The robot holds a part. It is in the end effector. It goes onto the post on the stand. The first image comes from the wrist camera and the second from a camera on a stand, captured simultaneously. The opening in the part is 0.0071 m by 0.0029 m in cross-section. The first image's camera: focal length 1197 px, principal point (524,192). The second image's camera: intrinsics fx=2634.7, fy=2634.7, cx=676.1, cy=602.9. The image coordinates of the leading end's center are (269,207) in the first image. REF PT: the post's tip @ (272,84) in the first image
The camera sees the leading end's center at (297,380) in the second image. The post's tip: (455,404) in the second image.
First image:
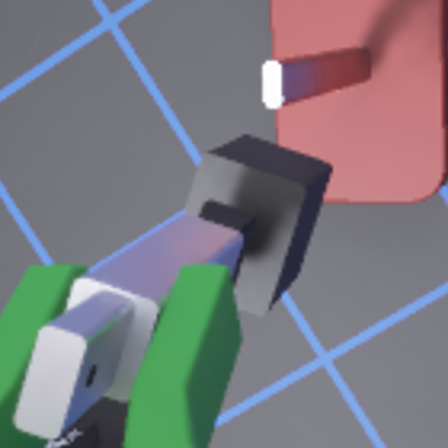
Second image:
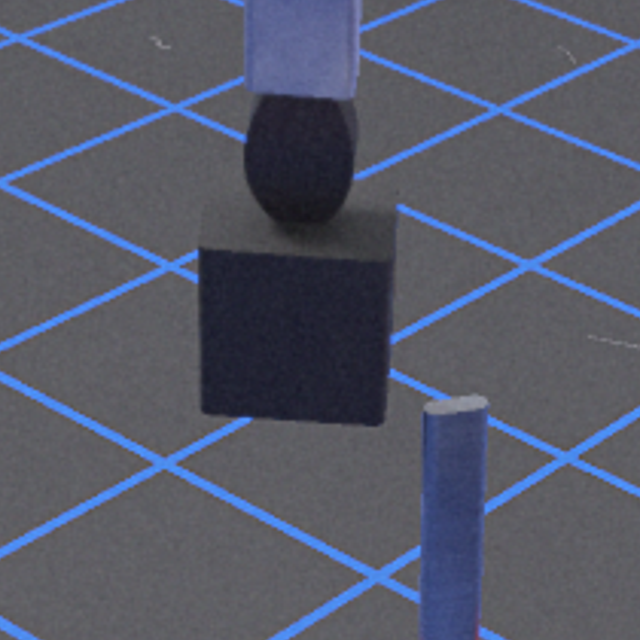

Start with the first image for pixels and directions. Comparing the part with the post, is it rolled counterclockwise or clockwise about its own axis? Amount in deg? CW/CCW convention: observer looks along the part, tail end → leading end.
clockwise, 20°
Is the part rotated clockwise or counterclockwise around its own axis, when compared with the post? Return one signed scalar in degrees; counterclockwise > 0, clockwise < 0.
-20
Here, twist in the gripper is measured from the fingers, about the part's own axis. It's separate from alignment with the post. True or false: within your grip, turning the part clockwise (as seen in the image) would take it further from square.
True
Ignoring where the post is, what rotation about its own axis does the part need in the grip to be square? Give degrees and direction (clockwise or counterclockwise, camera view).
19° counterclockwise
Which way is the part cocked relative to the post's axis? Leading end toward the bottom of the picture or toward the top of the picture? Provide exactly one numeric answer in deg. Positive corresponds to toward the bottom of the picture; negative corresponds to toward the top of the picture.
-2
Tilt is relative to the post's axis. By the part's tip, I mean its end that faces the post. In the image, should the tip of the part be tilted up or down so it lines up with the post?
down
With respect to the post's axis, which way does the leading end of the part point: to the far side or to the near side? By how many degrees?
far side, 5°
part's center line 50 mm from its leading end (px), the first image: (156,297)
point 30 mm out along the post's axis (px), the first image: (190,103)
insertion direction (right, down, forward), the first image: [0.12, -0.16, 0.98]
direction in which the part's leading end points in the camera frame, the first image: [0.02, -0.17, 0.99]
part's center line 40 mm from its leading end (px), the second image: (303,19)
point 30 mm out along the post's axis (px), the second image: (463,138)
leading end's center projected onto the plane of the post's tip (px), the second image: (298,432)
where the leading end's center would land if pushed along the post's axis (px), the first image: (283,200)
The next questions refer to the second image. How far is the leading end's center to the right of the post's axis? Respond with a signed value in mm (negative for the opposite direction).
-15.8
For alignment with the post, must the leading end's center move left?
no
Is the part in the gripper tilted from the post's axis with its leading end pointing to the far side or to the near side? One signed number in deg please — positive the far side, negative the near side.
6
